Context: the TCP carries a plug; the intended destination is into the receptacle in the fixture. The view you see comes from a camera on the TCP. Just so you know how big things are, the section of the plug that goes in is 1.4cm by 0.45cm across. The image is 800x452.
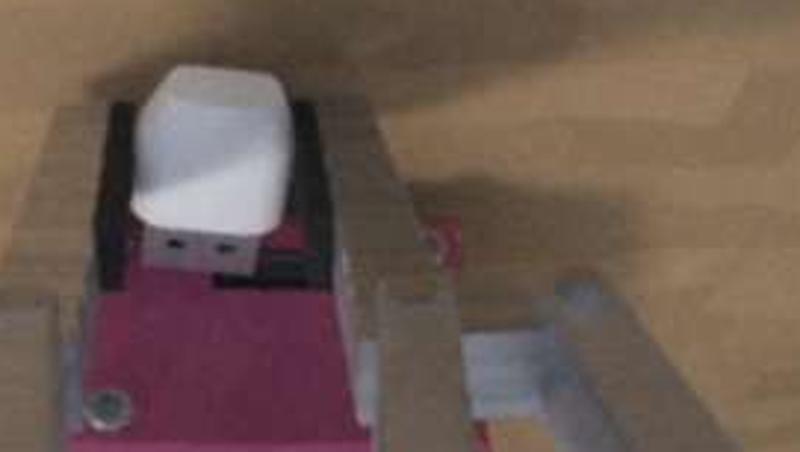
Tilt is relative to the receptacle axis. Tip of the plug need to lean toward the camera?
No

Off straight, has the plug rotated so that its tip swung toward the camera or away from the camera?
Toward the camera

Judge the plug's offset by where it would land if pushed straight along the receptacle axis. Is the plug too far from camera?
No

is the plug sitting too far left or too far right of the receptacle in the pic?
too far left

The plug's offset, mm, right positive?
-9.9 mm

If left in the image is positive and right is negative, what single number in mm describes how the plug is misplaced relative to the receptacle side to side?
+9.9 mm
